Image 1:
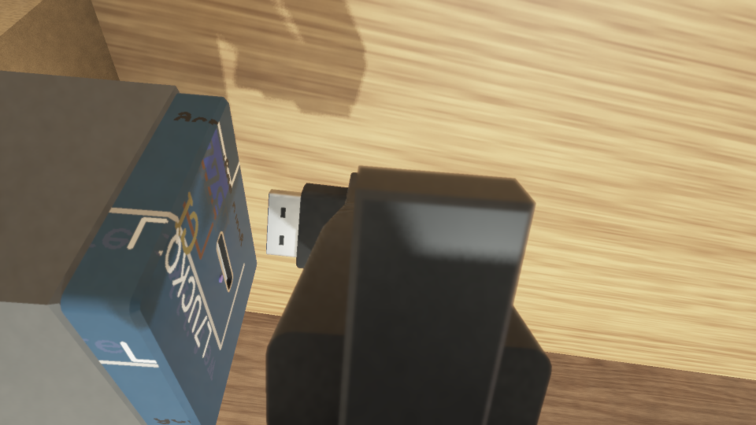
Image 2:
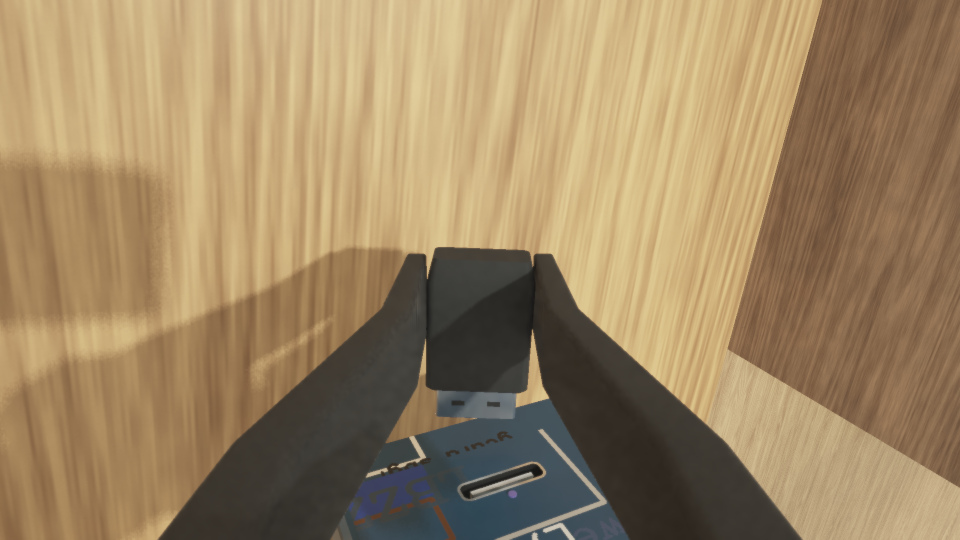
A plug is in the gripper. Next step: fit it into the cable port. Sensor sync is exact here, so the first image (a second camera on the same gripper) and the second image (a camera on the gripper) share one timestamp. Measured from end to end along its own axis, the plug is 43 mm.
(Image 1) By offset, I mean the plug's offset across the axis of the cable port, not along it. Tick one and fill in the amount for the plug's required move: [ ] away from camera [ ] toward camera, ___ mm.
Toward camera, 10.0 mm
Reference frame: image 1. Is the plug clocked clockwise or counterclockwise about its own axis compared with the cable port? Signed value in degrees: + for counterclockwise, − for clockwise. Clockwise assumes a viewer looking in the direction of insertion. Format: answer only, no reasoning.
-25
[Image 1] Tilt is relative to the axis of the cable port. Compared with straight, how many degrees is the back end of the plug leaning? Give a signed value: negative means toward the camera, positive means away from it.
+2°
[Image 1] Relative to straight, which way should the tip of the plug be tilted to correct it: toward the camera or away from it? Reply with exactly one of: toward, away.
away
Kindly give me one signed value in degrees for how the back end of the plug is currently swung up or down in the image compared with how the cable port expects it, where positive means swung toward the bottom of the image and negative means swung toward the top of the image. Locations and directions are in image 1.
+2°
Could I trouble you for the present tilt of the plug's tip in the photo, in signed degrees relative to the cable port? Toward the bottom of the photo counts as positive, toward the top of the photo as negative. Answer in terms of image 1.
-2°
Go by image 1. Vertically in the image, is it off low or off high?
High
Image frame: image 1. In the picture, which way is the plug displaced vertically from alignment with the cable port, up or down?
Up
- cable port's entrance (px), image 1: [225, 263]
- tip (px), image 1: [268, 222]
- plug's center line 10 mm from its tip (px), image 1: [302, 225]
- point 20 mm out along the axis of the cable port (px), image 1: [298, 268]
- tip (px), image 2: [475, 413]
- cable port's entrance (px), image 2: [502, 480]
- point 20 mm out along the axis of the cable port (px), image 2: [503, 410]
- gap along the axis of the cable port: 8.7 mm
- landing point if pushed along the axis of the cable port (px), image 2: [475, 441]
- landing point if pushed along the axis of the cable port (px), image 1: [238, 219]
